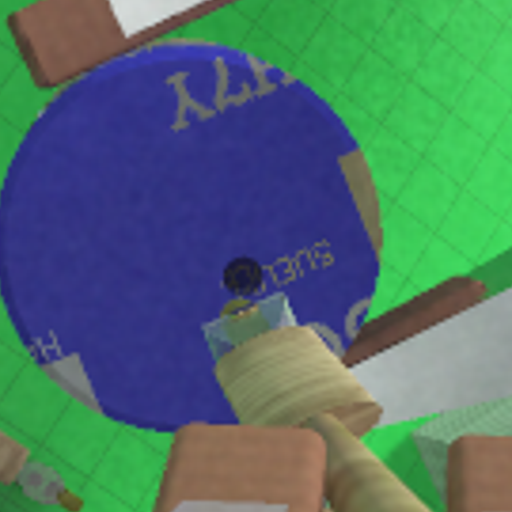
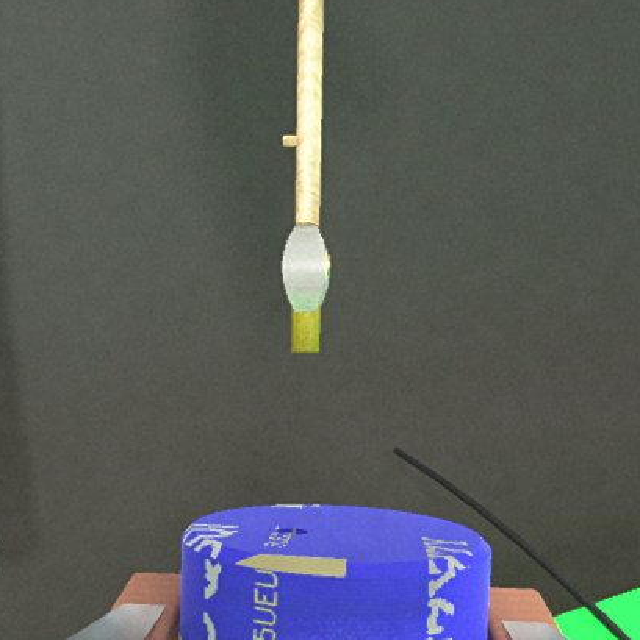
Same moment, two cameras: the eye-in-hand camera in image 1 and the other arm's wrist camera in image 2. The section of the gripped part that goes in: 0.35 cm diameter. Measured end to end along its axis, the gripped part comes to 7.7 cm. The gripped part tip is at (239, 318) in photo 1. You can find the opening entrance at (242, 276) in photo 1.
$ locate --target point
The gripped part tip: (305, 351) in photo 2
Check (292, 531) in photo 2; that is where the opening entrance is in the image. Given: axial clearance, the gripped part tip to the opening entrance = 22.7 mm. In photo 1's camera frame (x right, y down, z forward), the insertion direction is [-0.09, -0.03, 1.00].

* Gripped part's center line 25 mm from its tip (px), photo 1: (280, 376)
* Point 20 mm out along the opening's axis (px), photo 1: (259, 311)
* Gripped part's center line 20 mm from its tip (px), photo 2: (308, 191)
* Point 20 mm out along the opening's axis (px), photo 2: (297, 372)
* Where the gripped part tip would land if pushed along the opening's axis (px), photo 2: (298, 528)
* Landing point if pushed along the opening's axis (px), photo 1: (223, 277)
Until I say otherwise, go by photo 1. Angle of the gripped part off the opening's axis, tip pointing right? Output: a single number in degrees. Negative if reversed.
-3
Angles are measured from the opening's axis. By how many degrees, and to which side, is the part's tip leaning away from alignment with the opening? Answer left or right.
3 degrees, left
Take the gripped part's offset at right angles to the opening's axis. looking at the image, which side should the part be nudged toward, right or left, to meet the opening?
right
